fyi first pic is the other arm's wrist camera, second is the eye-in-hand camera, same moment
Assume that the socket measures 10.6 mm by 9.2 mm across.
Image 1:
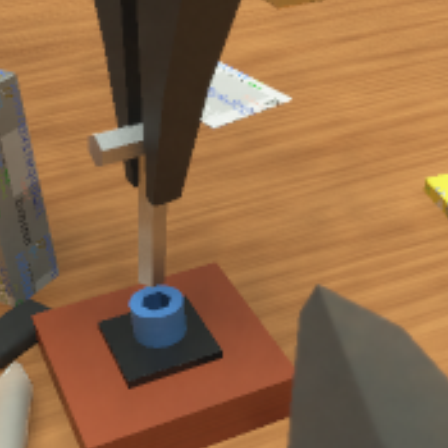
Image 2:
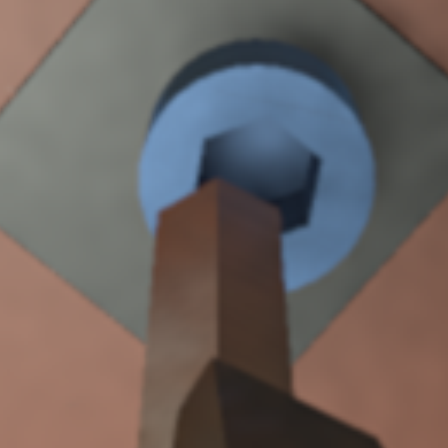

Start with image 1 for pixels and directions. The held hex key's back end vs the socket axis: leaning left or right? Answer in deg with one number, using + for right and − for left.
7
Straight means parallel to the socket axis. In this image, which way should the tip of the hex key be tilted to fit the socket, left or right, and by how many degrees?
Right, 7 degrees
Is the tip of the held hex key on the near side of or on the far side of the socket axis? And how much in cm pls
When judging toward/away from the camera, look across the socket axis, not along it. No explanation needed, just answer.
near side, 0.30 cm
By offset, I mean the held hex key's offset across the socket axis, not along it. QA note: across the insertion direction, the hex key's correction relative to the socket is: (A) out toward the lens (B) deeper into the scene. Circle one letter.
B
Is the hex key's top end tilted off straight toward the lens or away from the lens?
Toward the lens, 4 degrees.
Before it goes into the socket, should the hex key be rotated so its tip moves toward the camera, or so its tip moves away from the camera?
It should be rotated so its tip moves toward the camera.
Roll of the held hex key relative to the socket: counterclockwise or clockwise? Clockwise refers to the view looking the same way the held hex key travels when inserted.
counterclockwise
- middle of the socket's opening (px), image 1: x=156, y=301
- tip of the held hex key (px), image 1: x=151, y=279
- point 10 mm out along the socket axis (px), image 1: x=152, y=277
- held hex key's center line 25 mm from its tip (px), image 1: x=152, y=216
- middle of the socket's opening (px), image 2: x=256, y=182
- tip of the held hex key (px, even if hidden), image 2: x=218, y=239
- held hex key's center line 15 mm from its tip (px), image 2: x=218, y=335
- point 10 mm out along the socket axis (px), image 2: x=258, y=216
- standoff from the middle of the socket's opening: 1.14 cm
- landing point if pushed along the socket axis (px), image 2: x=220, y=199
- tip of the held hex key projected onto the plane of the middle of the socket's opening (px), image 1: x=155, y=306
